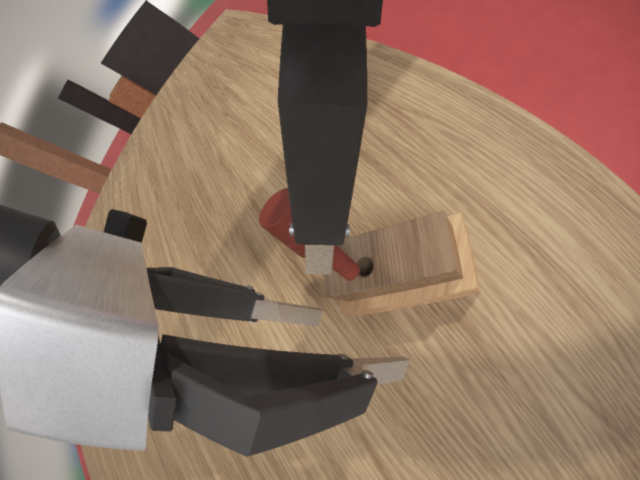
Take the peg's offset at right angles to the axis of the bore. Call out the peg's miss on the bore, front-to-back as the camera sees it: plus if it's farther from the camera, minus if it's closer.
+3.7 mm
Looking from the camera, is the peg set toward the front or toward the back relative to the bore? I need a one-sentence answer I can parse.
It is set toward the back.
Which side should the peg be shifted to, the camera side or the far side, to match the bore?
The camera side, 3.7 mm.
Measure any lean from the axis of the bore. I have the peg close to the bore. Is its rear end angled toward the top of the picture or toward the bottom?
Top
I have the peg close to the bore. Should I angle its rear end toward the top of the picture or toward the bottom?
Bottom
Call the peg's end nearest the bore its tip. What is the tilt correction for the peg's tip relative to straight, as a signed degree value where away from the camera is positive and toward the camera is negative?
+12.6°
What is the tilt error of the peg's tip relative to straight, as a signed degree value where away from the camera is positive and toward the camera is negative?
-12.6°
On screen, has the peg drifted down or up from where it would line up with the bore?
Down
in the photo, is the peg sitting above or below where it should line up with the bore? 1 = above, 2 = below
2
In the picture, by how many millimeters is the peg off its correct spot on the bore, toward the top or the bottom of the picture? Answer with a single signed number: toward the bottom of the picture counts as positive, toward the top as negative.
+5.5 mm
